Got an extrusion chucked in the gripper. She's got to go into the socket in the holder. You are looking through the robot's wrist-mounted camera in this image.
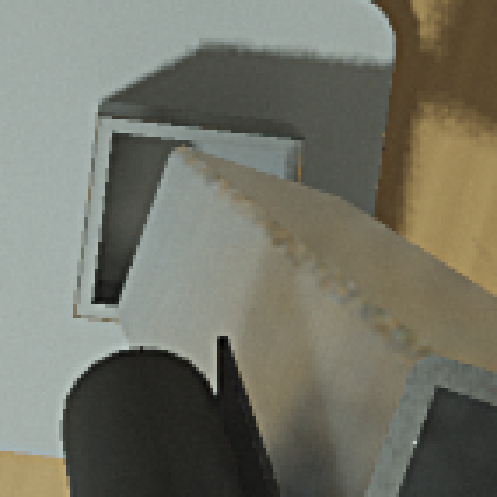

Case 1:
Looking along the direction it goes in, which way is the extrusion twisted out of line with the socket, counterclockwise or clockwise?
It's twisted 12° clockwise out of line.

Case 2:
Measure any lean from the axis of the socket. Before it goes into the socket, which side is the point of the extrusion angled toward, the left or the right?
It's angled toward the left.

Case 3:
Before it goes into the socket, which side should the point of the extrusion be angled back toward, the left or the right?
It should be angled back toward the right.

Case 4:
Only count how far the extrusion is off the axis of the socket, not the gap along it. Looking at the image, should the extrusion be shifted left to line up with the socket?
Yes

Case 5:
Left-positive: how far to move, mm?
4.0 mm

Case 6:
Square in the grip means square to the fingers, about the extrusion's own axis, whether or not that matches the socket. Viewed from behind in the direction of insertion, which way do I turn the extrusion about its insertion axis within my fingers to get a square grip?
Anticlockwise

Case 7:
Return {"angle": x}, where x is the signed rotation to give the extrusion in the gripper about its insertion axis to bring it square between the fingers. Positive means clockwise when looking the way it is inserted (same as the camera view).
{"angle": -20}
